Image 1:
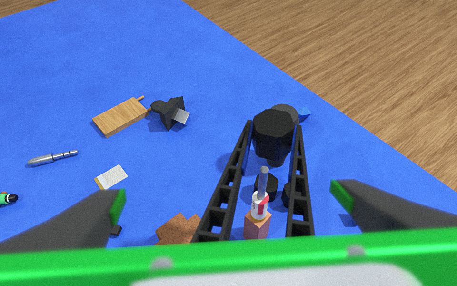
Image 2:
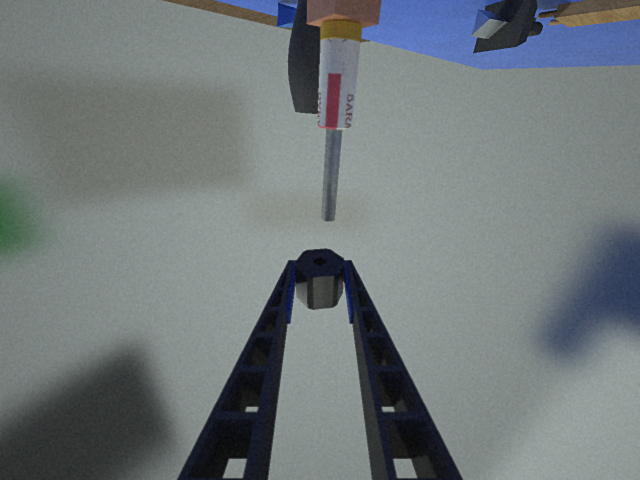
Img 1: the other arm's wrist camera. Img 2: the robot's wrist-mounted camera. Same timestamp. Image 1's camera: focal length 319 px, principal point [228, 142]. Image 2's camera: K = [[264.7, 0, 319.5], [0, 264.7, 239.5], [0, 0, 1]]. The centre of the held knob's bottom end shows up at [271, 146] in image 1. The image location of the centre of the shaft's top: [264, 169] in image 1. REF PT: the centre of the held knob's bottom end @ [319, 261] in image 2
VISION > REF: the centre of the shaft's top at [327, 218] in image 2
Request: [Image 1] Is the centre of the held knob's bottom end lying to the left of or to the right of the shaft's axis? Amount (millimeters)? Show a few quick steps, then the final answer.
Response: Leading end at [271, 146], shaft at [264, 169]
Gap along the axis ≈ 26.2 mm
Pushed straight on, it lands at [268, 167]
Its miss has a component of 3.5 px to the right
Scale that way ≈ 1.33 px/mm
Offset = 3.5 / 1.33 = 2.6 mm
Answer: Right, 2.6 mm

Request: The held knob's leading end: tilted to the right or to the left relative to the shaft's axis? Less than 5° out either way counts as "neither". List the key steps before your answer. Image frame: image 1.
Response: Leading end at [271, 146]
20 mm back along its center line: [273, 125]
If it were straight, that would be at [274, 126]
The difference has a component of 1.3 px to the left
At about 1.55 px/mm, that's 1.3 / 1.55 = 0.8 mm
Its back end leans asin(0.8 / 20) = 2° that way, so its leading end points to the right
Answer: neither

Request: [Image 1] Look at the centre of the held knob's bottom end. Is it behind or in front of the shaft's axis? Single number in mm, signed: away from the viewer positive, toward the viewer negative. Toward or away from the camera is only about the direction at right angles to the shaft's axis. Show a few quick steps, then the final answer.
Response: Image 1: leading end at [271, 146], shaft at [264, 169]
Image 2: leading end at [319, 261], shaft at [327, 218]
Let g be the gap along the axis, d the offset away from image 1's camera, and s the offset to the right in image 1
s ≈ 2.6 mm
In image 1 it looks 16.7 mm out along the axis: 0.58 g + 0.82 d - 0.01 s = 16.7
In image 2 it looks 23.2 mm out along the axis: 0.92 g - 0.4 d + 0.02 s = 23.2
Solving: g = 26.0 mm, d = 2.0 mm
Answer: 2.0

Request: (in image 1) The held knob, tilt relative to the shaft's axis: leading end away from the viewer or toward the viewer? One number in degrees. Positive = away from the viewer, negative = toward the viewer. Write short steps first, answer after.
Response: Leading end at [271, 146]
20 mm back along its center line: [273, 125]
If it were straight, that would be at [274, 126]
The difference has a component of 1.3 px away from the viewer
At about 1.13 px/mm, that's 1.3 / 1.13 = 1.2 mm
Its back end leans asin(1.2 / 20) = 3° that way, so its leading end points toward the viewer
Answer: -3

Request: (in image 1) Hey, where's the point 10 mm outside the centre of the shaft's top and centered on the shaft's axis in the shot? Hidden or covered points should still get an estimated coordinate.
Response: [265, 161]

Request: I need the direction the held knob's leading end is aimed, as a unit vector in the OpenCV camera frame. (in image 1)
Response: [0.04, 0.69, 0.73]

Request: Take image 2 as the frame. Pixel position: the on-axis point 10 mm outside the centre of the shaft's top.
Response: [326, 236]

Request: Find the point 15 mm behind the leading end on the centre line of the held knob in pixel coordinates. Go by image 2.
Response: [319, 282]

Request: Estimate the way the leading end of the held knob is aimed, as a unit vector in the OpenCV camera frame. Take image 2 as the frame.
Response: [0.01, -0.85, -0.53]

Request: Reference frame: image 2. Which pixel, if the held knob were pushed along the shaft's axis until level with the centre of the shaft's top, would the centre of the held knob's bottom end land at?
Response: [322, 216]

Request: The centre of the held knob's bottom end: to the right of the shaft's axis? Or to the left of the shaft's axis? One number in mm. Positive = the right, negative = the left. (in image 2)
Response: -2.7

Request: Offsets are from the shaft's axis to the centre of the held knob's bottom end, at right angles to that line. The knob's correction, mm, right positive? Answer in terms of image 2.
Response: 2.7 mm
